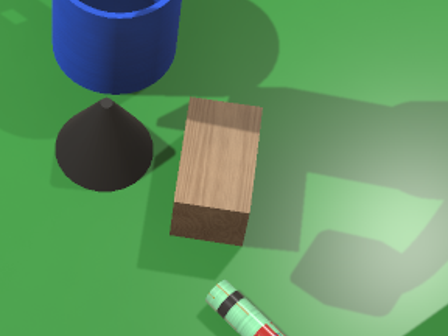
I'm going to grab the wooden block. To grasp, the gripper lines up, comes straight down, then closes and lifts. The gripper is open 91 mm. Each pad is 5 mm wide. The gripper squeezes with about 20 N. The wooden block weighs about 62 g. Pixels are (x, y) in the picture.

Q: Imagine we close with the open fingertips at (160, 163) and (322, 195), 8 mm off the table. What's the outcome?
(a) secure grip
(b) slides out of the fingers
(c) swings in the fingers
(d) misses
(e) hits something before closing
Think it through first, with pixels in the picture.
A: Way in: clear.
The fingers overlap it by 30 mm from their tips.
Width at the pads: 39 mm
Once gripped, the pads press on it head-on.
Weight: about 62 g
Center of mass: (216, 171), 5 mm horizontally from the middle of where it's gripped
The pads can hold that.
Answer: a
